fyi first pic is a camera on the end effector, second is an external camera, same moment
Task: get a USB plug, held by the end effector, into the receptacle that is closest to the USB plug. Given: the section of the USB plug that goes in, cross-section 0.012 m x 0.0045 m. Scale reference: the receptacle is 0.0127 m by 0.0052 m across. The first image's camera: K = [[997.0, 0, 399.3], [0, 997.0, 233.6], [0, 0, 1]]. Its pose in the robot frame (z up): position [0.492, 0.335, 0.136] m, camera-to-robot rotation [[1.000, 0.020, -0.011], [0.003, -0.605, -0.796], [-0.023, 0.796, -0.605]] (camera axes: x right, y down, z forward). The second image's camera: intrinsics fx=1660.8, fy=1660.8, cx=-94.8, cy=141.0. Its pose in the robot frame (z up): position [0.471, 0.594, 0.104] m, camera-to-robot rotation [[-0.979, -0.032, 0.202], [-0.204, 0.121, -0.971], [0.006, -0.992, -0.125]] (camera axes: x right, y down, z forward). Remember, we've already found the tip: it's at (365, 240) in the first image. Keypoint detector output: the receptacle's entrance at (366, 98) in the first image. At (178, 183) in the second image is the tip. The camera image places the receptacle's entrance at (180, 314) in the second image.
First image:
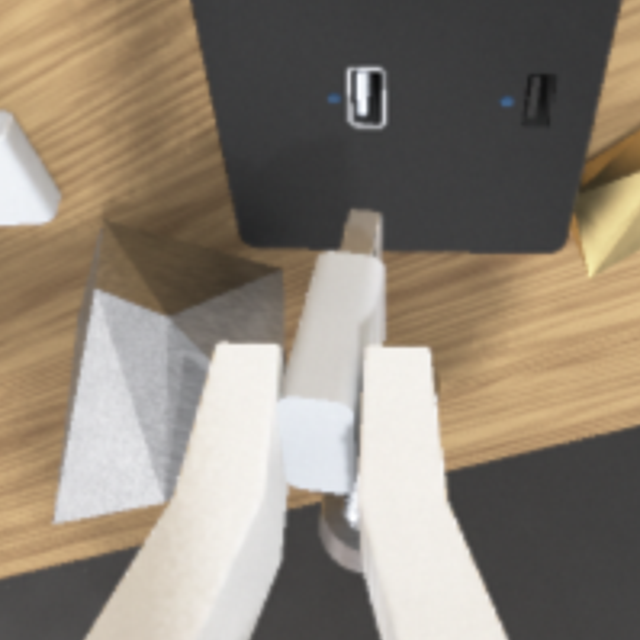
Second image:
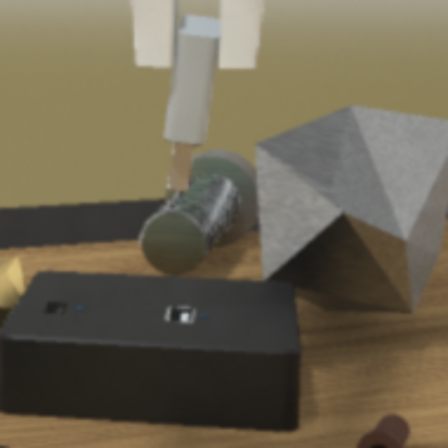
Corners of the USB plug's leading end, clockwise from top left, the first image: (350, 208), (381, 211), (380, 270), (351, 267)
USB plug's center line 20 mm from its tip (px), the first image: (342, 342)
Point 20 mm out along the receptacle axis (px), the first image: (361, 190)
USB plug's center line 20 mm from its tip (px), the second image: (190, 98)
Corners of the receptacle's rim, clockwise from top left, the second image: (170, 307), (193, 309), (191, 321), (167, 320)
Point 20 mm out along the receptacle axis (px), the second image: (183, 228)
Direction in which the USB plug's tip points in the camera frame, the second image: [-0.08, 0.95, 0.31]
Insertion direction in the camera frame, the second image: [-0.01, 0.99, 0.12]
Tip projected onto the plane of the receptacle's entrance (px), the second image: (175, 315)
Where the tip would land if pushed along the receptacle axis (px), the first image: (373, 92)
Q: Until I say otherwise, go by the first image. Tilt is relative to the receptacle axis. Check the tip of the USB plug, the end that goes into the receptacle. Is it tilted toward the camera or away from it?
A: Away from it
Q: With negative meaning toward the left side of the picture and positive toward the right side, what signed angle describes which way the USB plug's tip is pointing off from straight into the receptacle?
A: +7.0°
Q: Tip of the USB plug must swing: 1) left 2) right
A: 1
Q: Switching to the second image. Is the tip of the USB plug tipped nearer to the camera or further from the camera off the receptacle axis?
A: Further
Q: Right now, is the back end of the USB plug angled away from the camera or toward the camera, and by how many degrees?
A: Toward the camera, 10.2 degrees
